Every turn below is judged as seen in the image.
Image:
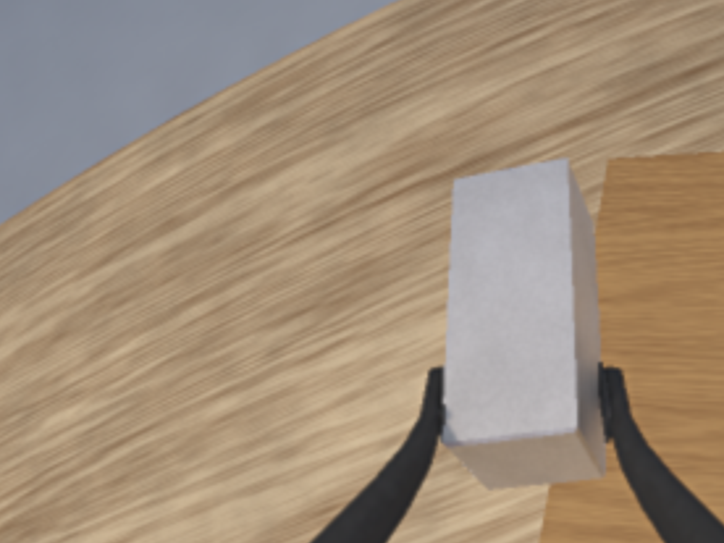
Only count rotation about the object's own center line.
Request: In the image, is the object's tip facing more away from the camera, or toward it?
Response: Away
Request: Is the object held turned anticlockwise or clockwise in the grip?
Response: Anticlockwise
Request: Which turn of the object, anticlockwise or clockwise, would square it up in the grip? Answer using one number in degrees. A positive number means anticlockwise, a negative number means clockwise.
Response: -16
